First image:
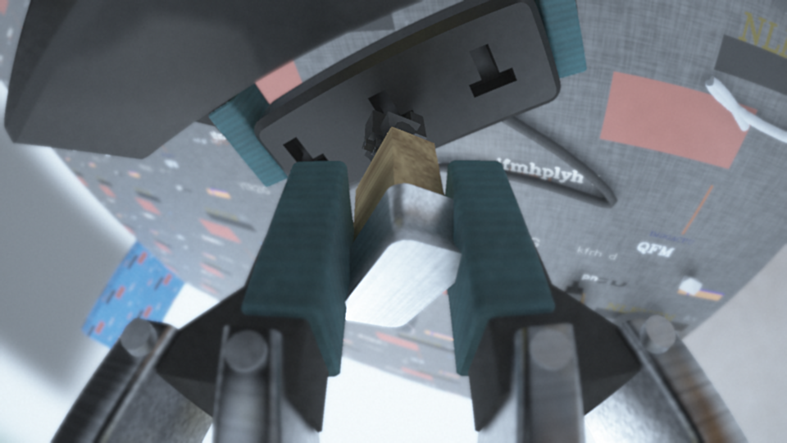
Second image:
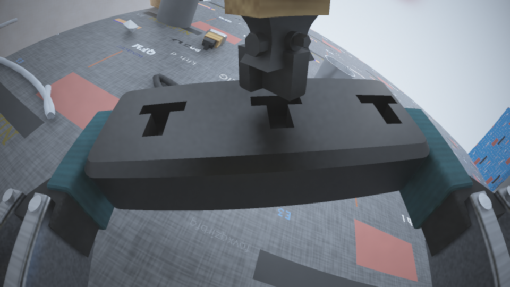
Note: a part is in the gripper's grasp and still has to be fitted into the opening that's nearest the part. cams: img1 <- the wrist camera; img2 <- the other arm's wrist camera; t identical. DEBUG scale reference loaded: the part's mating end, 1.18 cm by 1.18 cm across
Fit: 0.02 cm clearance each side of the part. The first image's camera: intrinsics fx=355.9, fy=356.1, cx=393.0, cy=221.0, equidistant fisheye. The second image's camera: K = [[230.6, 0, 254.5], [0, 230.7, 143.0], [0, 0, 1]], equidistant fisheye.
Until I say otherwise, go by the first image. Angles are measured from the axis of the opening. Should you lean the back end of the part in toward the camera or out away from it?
toward
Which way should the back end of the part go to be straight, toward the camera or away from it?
Toward the camera, by 6.9°.
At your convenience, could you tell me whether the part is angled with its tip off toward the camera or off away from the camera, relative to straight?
Toward
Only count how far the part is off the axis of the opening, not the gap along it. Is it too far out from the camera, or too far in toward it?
Too far out from the camera, 1 mm.
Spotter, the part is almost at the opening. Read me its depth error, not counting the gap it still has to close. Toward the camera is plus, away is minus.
-1 mm
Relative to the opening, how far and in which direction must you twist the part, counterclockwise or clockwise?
Twist it 36.3° clockwise.
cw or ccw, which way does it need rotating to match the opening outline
cw
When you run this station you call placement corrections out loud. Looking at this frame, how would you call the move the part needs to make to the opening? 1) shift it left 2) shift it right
1
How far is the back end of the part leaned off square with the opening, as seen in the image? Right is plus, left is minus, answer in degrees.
2.5°
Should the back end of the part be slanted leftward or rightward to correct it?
It should be slanted leftward.
